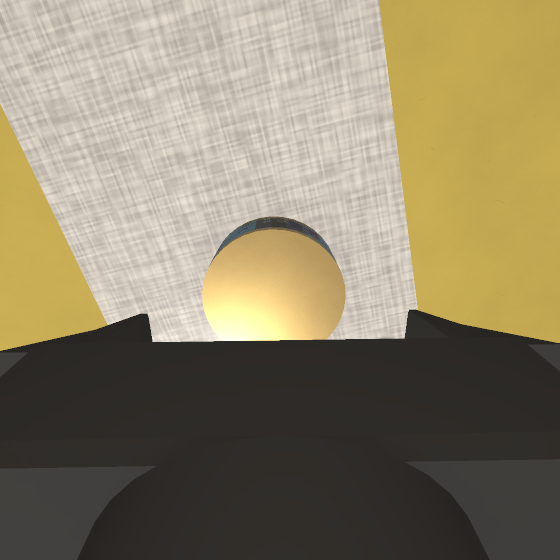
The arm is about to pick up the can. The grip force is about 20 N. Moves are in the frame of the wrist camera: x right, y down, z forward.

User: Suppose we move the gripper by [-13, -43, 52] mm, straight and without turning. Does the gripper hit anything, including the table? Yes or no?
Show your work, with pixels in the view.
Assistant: Path of the gripper's tip: [278, 328] to [256, 241]
Height above the table: 94 mm to 29 mm
Nothing is in the way.
Answer: No

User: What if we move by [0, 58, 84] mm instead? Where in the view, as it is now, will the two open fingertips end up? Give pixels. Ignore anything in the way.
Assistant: [195, 400] and [362, 398]

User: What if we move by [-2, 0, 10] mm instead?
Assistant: [155, 327] and [394, 324]

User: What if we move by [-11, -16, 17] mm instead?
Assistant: [139, 291] and [369, 287]

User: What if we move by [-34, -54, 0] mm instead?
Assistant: [71, 204] and [327, 200]

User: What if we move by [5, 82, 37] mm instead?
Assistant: [184, 474] and [390, 470]

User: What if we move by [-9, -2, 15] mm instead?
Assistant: [143, 321] and [376, 317]

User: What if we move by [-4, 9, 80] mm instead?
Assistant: [187, 326] and [357, 324]
